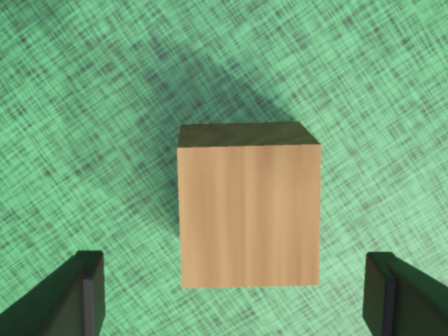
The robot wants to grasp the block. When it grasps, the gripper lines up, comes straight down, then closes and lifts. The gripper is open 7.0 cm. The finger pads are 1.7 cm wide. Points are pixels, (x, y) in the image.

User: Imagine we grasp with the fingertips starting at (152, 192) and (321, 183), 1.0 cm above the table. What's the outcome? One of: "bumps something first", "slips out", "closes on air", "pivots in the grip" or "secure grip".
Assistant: secure grip
